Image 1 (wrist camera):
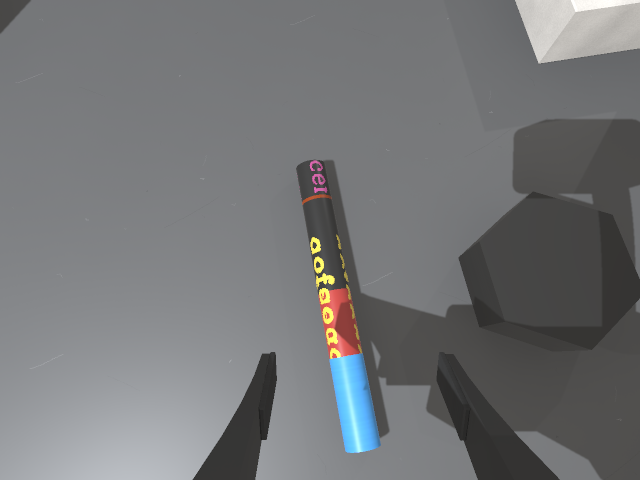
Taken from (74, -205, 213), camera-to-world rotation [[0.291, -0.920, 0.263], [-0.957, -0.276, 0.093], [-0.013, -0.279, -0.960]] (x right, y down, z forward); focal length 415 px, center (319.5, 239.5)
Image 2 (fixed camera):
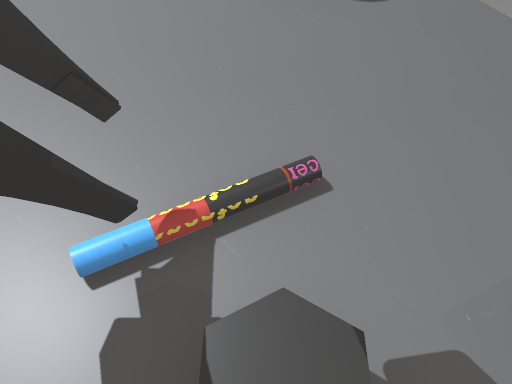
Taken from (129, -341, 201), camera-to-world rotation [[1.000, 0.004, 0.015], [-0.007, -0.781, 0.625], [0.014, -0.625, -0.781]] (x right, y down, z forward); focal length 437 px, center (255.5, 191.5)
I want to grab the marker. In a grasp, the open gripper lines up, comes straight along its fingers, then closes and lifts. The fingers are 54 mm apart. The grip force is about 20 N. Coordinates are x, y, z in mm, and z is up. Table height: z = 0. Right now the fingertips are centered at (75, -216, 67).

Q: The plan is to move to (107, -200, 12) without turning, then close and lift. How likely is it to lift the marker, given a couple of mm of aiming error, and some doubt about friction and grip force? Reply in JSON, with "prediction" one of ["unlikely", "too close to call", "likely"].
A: {"prediction": "too close to call"}

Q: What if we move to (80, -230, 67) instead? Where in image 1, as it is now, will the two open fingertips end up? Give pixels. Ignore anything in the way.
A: (319, 362) and (481, 362)

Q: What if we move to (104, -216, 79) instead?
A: (300, 278) and (466, 278)
